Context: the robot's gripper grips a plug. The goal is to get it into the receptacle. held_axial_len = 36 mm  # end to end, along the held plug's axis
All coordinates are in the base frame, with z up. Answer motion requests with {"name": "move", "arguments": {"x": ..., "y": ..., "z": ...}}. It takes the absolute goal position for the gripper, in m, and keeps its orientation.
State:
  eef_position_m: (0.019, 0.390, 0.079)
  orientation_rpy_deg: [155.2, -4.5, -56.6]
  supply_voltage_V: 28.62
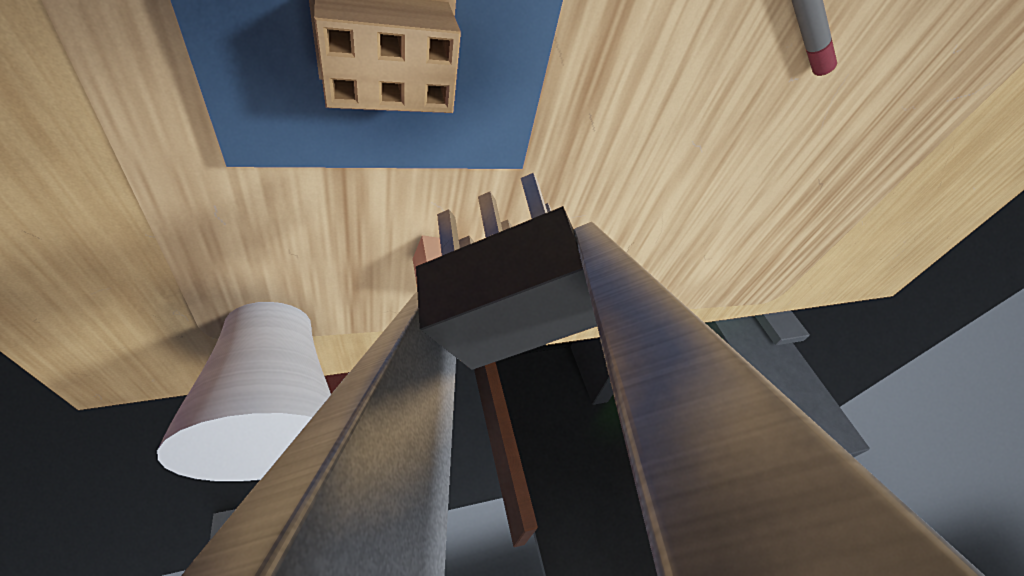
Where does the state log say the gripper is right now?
(0.019, 0.390, 0.079)
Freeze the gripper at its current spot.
{"name": "move", "arguments": {"x": 0.019, "y": 0.390, "z": 0.079}}
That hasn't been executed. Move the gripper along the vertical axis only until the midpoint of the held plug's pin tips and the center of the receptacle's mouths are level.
{"name": "move", "arguments": {"x": 0.019, "y": 0.390, "z": 0.050}}
